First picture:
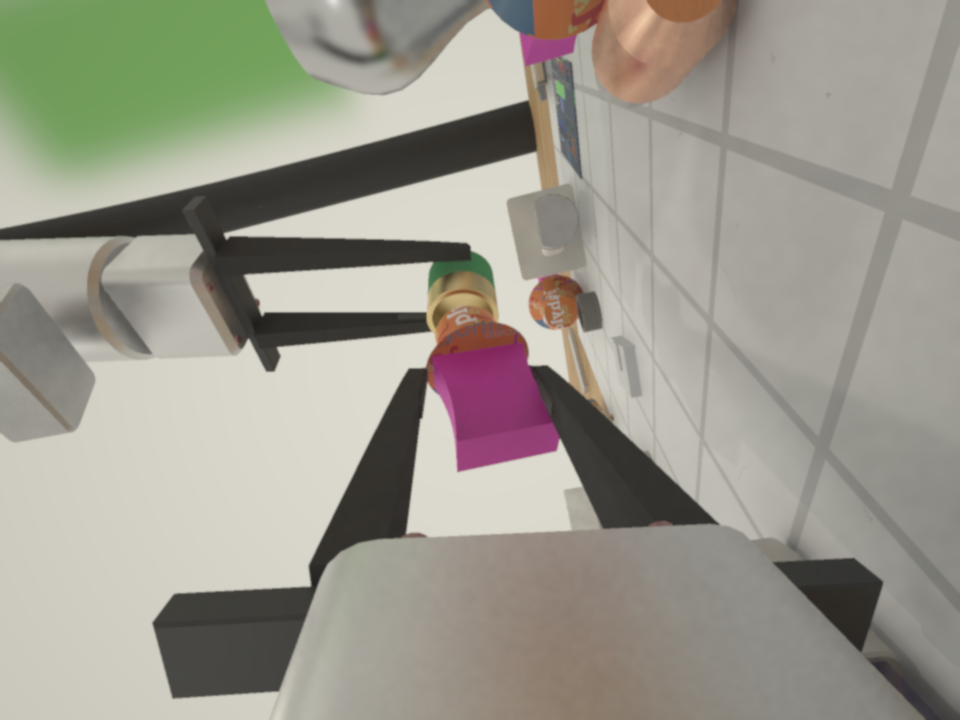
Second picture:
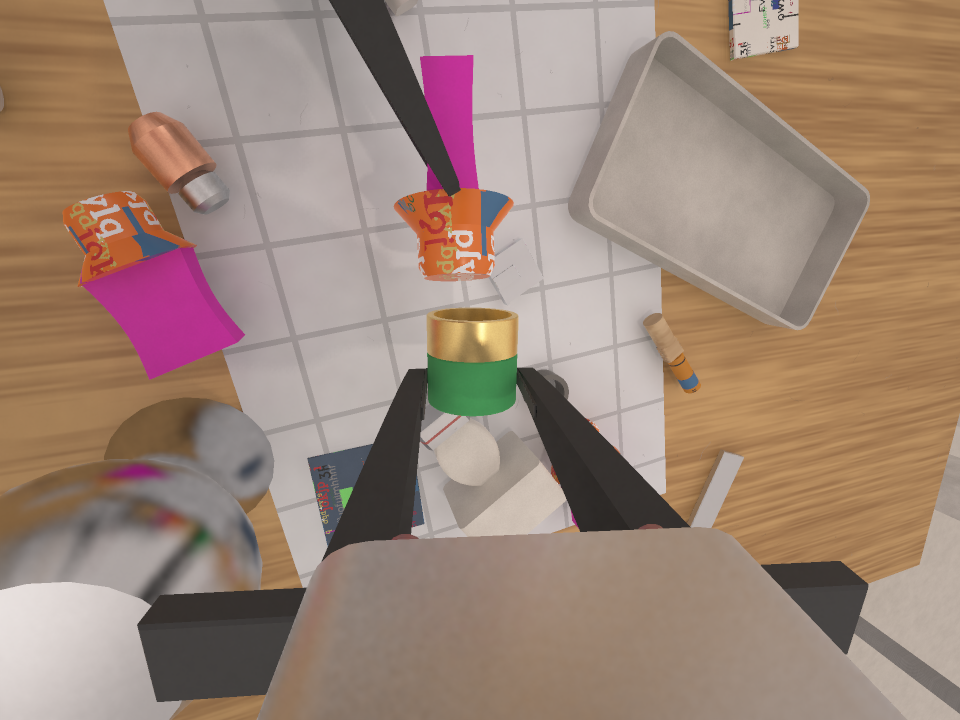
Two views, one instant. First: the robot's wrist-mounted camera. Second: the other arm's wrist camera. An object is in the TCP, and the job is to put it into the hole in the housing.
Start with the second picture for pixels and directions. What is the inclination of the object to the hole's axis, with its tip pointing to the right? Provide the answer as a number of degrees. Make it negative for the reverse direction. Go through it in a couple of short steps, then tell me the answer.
Tip at (457, 277)
50 mm back along its center line: (451, 144)
If it were straight, that would be at (457, 136)
The difference has a component of 6.4 px to the left
At about 2.71 px/mm, that's 6.4 / 2.71 = 2.4 mm
Its back end leans asin(2.4 / 50) = 3° that way, so its tip points to the right
Answer: 3

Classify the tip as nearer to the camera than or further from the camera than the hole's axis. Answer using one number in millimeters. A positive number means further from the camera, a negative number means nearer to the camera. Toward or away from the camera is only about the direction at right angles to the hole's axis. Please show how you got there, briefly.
The second picture: tip at (457, 277), hole at (472, 314)
The first picture: tip at (464, 327), hole at (463, 318)
Let g be the gap along the axis, d the offset away from the second picture's camera, and s the offset to the right in the second picture
s ≈ -6.1 mm
In the second picture it looks 14.0 mm out along the axis: 0.99 g + 0.16 d = 14.0
In the first picture it looks 0.2 mm across the axis (right is positive): 1.0 d - 0.05 s = 0.2
Solving: g = 14.2 mm, d = -0.1 mm
Answer: -0.1

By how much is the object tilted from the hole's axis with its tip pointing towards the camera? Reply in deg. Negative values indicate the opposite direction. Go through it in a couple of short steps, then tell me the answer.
If it were straight, the object would be seen about 85° from end-on
It's seen about 97° from end-on
Its back end leans 97 - 85 = 12° further from the camera, so its tip points nearer to the camera
Answer: 12

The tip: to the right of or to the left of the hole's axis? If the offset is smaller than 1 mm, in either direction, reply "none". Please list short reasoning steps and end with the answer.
Tip at (457, 277), hole at (472, 314)
Gap along the axis ≈ 14.3 mm
Pushed straight in, it lands at (457, 313)
Its miss has a component of 15.3 px to the left
Scale that way ≈ 2.52 px/mm
Offset = 15.3 / 2.52 = 6.1 mm
Answer: left
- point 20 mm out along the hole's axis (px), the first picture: (464, 345)
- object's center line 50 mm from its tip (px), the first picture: (493, 404)
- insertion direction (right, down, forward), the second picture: [-0.01, 0.97, 0.26]
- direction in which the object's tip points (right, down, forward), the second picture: [0.04, 1.00, 0.07]
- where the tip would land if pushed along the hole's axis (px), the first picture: (463, 309)

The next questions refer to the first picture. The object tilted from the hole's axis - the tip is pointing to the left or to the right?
left

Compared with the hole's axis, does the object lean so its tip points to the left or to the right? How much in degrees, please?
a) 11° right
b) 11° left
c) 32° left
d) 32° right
b
